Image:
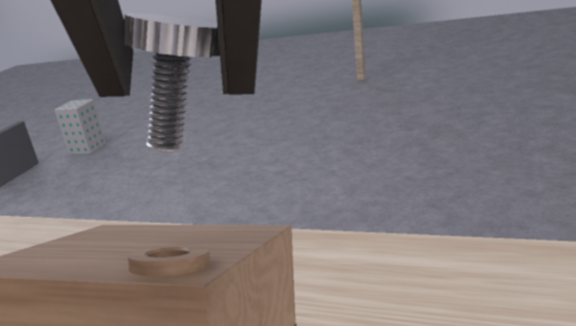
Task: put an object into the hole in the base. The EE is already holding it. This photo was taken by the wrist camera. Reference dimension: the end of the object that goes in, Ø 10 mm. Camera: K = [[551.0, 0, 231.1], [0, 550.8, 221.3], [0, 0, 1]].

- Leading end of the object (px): (164, 146)
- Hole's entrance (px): (168, 252)
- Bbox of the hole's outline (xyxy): [147, 247, 190, 256]
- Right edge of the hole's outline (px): (190, 250)
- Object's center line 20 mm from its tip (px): (171, 69)
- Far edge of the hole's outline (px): (168, 247)
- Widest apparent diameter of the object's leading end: 37 px
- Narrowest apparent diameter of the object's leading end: 10 px
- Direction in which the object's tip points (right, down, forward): [-0.13, 0.91, 0.40]
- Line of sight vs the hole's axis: 78 deg
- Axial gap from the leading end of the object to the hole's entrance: 27.2 mm
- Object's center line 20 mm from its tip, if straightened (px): (158, 68)
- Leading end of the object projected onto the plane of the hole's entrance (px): (172, 247)
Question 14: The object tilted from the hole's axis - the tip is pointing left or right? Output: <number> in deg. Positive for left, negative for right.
+8
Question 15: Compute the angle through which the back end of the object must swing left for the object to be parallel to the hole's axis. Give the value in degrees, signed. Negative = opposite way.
+8
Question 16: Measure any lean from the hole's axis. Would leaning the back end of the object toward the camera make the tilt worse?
Yes
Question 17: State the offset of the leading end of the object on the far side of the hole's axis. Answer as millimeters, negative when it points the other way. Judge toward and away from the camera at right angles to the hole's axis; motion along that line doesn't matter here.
+5.5
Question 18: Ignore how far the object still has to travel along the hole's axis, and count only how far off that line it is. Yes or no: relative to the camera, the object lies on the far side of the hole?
Yes
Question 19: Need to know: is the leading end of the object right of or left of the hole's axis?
Right
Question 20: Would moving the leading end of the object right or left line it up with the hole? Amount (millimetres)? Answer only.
1.1 mm left
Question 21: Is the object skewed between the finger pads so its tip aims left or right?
Left
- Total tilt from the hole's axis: 18 deg
